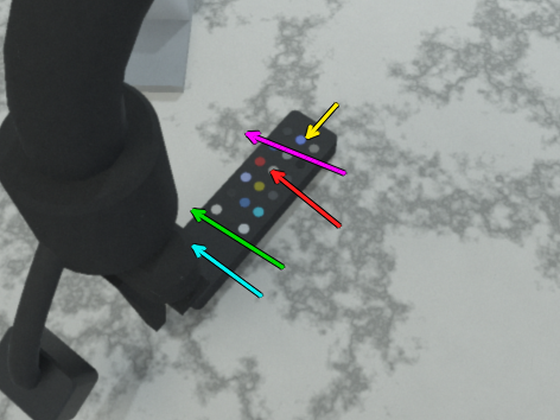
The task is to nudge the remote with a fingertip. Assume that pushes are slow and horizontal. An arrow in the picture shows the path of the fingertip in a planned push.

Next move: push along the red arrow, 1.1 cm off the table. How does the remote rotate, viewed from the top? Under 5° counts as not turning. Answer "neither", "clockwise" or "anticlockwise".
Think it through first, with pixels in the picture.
The push goes from (338, 225) to (272, 172).
In the picture, it goes mostly left.
The center of mass is at (249, 204).
The push's line passes above the center of mass.
Pushing left, above the center of mass, turns it counterclockwise.
Answer: anticlockwise
